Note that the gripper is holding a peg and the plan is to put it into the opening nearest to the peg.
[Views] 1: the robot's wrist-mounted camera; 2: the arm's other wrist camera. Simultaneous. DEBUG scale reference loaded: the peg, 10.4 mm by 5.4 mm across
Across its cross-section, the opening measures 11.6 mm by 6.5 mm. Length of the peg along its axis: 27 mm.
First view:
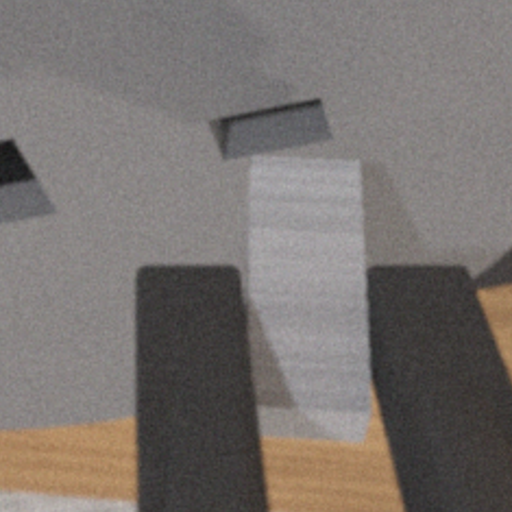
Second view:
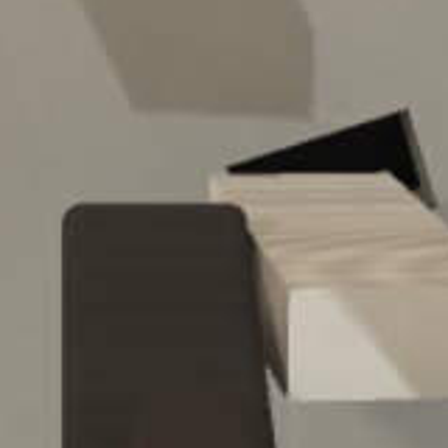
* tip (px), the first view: [302, 176]
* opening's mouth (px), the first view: [270, 130]
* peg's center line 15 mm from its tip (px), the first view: [304, 304]
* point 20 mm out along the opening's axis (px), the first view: [280, 293]
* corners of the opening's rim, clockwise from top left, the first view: [206, 120], [320, 97], [333, 139], [223, 161]
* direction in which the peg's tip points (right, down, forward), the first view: [0.07, -0.80, 0.60]
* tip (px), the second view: [299, 219]
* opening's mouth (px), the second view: [332, 187]
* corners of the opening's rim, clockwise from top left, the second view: [225, 166], [408, 108], [438, 207], [257, 265]
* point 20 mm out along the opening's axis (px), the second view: [384, 271]
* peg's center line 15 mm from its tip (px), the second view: [349, 280]
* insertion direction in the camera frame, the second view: [-0.02, -0.19, 0.98]
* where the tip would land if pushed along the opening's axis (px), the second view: [286, 194]
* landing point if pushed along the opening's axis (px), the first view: [298, 127]
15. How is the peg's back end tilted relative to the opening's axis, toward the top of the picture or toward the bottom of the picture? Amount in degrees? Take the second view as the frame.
1 deg up
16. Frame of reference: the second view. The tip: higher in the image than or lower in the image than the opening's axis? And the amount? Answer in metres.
0.000 m
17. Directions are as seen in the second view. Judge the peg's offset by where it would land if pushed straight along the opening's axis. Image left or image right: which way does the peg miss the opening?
Image left
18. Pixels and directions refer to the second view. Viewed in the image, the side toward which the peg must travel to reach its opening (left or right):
Right
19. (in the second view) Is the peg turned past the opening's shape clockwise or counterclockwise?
clockwise
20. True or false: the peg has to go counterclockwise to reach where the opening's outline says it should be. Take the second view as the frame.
True.
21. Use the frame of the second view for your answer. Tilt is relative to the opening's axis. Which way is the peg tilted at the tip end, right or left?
Left
